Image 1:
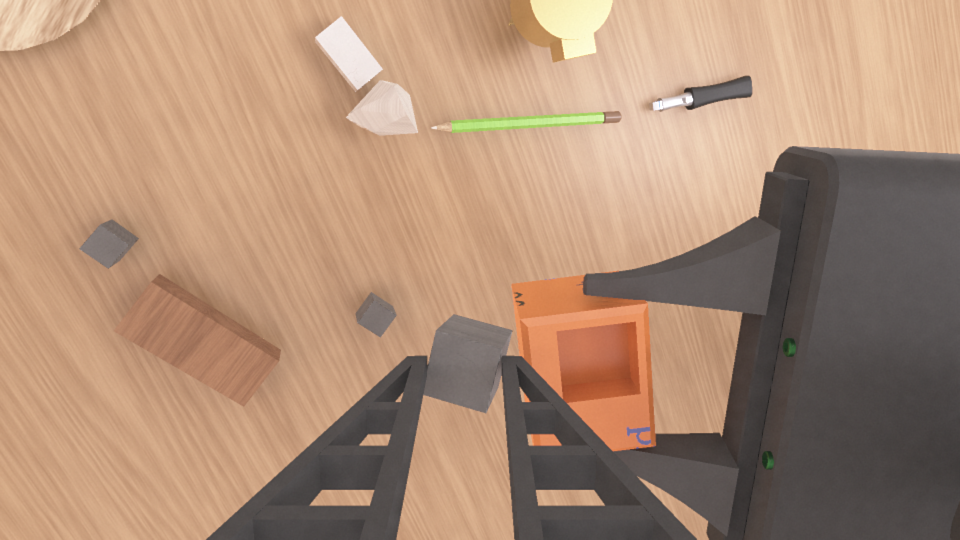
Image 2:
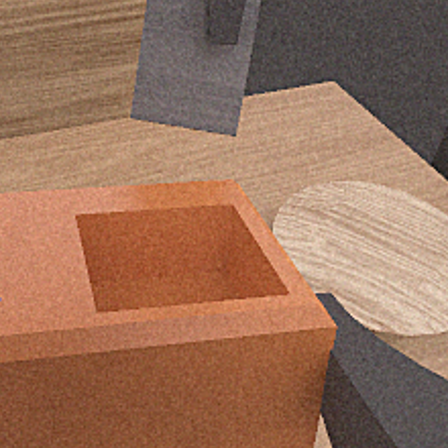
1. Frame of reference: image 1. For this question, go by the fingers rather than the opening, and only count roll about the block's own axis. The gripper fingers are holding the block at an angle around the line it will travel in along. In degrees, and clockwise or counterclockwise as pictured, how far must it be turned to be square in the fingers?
13.4 degrees, counterclockwise
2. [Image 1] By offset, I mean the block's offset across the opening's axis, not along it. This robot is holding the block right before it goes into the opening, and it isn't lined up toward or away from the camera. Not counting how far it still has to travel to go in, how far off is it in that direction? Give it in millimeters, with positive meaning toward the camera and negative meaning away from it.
+14.8 mm
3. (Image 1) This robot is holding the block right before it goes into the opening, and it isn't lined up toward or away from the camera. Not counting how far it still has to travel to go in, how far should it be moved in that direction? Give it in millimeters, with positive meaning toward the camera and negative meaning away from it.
-14.8 mm
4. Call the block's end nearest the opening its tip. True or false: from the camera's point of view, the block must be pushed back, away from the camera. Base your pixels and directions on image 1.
True
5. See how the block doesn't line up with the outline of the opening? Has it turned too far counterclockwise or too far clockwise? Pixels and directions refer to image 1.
clockwise
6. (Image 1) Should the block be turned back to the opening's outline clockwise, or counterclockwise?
counterclockwise
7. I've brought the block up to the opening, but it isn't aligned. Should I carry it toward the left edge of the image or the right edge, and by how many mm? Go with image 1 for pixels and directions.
The right edge, 31.7 mm
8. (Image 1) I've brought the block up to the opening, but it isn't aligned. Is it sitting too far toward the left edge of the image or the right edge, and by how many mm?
The left edge, 31.7 mm
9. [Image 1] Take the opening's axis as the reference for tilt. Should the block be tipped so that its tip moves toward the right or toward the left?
Its tip should move toward the left.
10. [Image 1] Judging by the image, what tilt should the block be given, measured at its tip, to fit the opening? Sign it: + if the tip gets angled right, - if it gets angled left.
-8.6°
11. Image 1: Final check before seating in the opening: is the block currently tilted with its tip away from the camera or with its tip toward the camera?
It is tilted with its tip 10.4° away from the camera.
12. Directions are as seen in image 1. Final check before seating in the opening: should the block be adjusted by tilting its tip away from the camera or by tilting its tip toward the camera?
It should be adjusted by tilting its tip 10.4° toward the camera.
